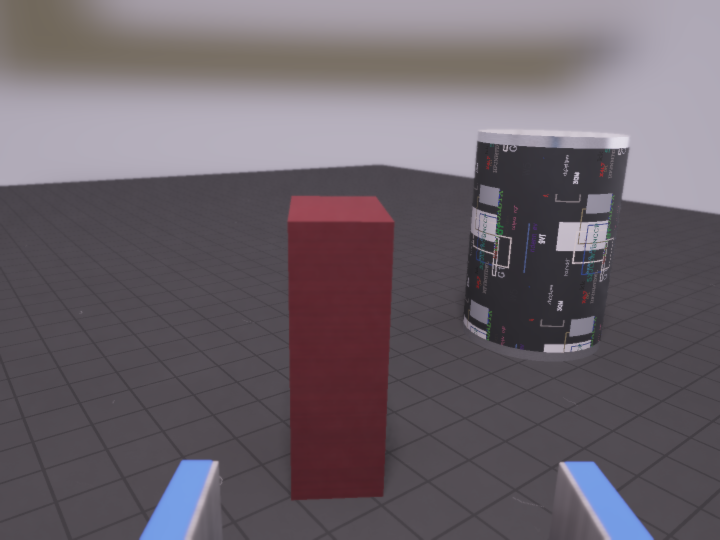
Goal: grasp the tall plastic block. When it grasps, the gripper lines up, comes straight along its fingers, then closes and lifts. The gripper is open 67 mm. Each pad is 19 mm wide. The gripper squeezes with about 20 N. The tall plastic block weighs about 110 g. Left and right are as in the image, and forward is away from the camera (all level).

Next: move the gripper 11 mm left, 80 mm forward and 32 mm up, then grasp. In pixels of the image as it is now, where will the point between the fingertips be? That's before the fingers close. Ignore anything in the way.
[347, 248]

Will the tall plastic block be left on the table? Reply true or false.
false
